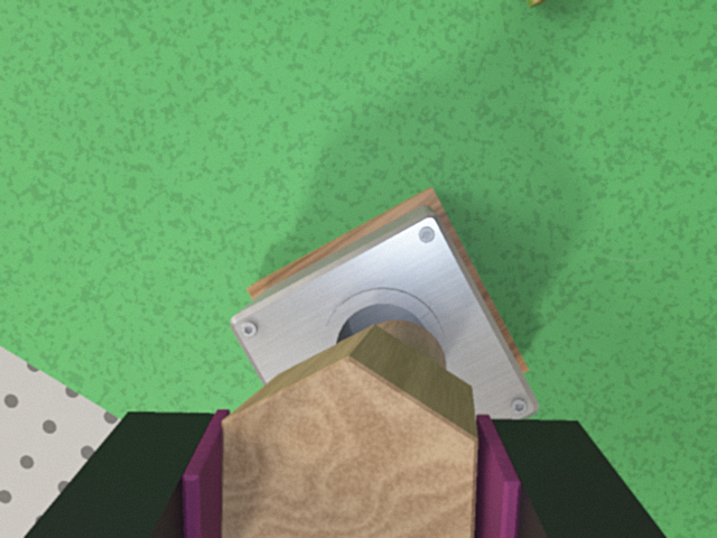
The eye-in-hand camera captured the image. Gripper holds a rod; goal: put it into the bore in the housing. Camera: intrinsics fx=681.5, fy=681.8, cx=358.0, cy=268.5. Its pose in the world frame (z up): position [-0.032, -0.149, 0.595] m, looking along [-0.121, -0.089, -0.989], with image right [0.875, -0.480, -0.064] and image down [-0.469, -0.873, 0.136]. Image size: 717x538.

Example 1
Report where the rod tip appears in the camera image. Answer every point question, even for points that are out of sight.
[398, 365]
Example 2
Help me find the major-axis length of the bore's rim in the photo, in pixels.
96 px
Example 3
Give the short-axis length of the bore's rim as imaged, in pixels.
92 px
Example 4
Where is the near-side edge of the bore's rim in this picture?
[386, 303]
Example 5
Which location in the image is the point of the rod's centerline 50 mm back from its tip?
[379, 415]
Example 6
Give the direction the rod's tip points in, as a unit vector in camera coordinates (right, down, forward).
[0.14, -0.06, 0.99]
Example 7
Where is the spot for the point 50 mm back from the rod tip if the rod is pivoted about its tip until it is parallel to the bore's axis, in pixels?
[397, 433]
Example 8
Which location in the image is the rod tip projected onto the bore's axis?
[382, 356]
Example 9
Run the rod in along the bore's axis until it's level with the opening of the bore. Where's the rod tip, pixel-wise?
[399, 359]
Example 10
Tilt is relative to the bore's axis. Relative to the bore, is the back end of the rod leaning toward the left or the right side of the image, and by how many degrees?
Toward the left side, 5 degrees
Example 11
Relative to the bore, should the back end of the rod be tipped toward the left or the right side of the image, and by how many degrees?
Toward the right side, 5 degrees
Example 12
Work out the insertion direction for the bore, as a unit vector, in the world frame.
[0.00, 0.00, -1.00]
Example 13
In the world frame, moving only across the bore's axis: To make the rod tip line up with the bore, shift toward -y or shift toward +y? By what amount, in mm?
+y, 4 mm
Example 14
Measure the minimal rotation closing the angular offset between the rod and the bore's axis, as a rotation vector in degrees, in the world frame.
[6, 2, 0]
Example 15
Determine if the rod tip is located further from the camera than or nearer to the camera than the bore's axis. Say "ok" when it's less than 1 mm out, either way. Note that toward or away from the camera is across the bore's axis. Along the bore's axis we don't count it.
further
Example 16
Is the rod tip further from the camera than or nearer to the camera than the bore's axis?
further
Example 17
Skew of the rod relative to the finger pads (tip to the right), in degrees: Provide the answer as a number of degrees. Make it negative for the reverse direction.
8
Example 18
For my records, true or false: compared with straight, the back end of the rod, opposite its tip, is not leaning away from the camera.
True
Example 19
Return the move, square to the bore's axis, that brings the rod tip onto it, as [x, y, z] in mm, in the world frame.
[-2.8, 4.4, 0.0]
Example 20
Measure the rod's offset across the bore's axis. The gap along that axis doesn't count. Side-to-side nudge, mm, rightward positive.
-5 mm
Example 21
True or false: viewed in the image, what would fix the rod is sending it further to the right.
False
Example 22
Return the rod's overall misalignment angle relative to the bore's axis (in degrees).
6°
